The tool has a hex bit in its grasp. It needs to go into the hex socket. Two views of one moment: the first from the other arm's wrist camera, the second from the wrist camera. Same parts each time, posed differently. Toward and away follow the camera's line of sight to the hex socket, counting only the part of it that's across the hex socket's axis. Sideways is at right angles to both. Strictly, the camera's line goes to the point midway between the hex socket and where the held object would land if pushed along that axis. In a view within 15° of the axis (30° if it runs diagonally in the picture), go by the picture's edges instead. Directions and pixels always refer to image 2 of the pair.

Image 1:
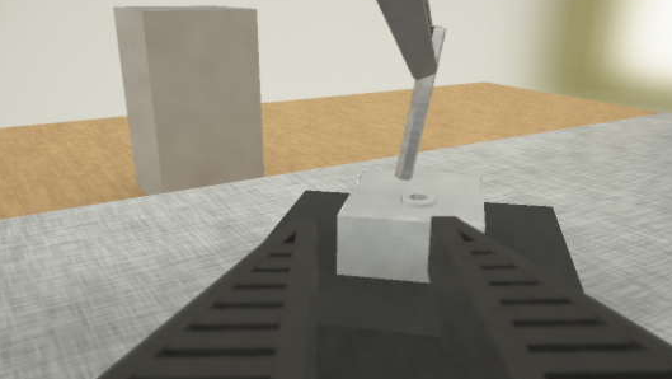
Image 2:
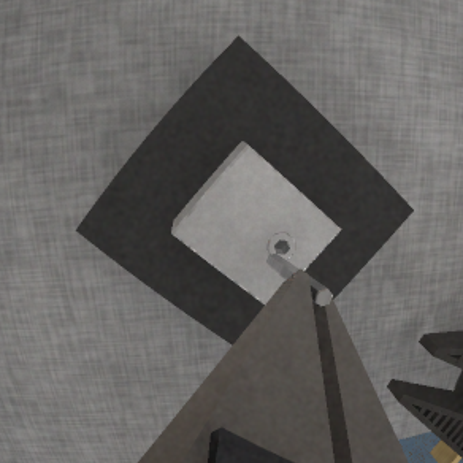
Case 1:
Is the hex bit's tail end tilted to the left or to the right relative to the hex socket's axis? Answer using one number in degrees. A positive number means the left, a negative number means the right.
-10
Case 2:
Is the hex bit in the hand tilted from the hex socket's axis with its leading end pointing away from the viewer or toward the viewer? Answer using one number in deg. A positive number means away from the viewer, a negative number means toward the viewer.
1
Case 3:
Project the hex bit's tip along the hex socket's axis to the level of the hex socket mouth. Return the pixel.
(270,255)
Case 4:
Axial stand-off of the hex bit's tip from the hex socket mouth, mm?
5.1 mm

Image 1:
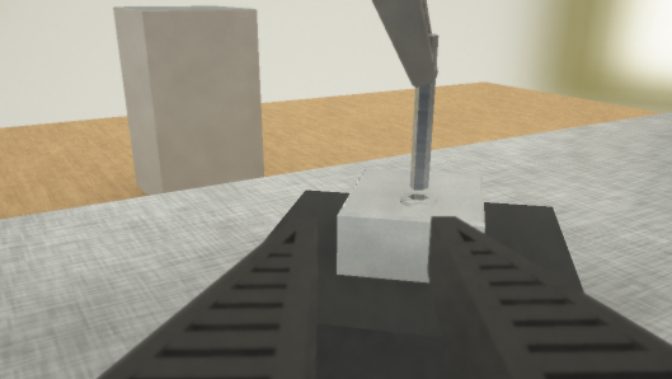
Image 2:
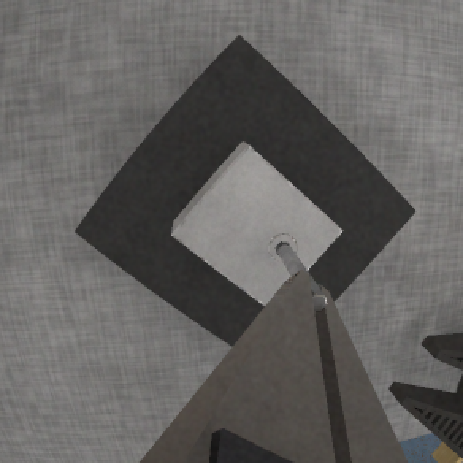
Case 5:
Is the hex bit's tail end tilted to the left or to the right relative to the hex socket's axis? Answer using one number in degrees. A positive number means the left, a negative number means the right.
0
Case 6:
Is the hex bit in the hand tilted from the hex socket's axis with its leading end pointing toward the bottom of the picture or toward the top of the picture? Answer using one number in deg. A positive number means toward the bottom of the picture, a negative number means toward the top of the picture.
0
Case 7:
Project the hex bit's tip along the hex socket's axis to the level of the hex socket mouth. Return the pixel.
(283,248)
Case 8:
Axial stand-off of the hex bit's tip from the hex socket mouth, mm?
2.7 mm

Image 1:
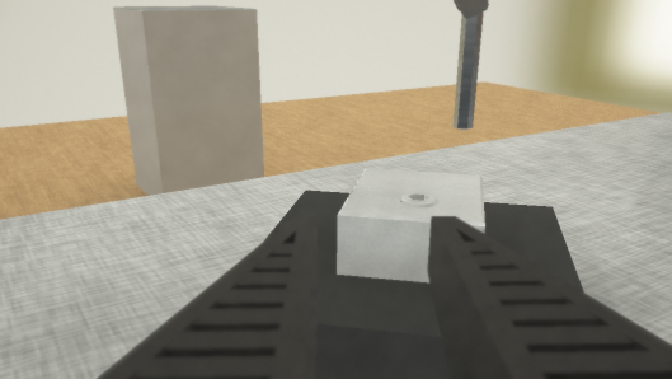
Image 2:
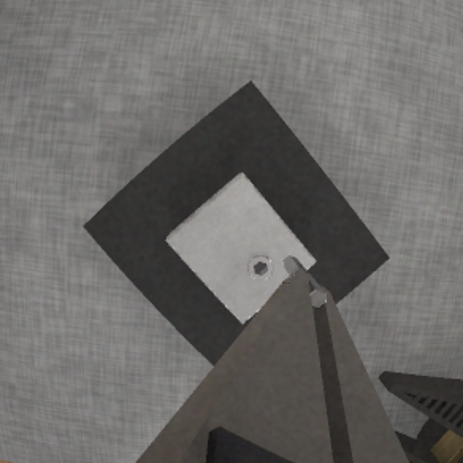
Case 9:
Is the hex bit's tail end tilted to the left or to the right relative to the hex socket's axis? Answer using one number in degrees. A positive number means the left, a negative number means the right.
0
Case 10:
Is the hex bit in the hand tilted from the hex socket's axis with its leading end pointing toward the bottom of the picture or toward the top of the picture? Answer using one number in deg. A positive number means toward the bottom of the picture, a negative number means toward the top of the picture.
0
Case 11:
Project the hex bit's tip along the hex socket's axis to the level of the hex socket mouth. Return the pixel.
(281,250)
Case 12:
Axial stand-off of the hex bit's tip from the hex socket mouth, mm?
20.1 mm

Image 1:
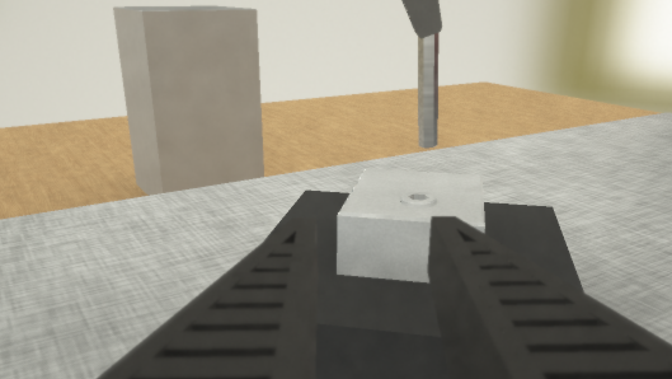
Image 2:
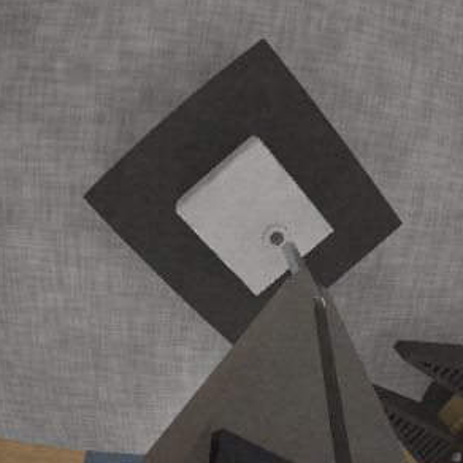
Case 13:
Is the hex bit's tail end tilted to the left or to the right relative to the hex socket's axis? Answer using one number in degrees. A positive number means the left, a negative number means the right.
3
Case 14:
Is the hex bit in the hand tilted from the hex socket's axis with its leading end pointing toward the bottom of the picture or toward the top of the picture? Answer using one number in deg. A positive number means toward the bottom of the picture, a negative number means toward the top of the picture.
-2
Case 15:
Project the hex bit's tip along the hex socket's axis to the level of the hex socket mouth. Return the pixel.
(280,235)
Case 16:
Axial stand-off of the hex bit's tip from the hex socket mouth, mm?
14.7 mm
